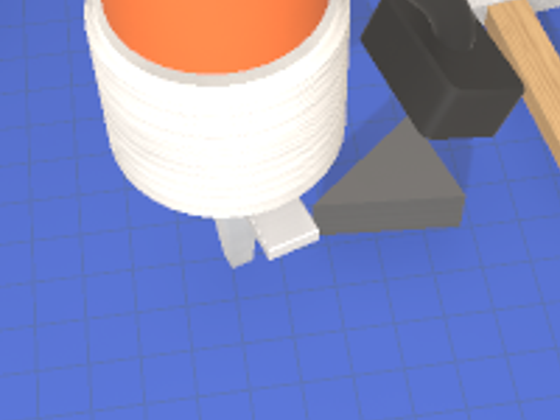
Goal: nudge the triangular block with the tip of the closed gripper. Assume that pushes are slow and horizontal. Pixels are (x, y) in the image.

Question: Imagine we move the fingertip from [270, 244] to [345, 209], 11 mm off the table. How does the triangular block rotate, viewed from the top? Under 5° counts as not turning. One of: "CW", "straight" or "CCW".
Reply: straight
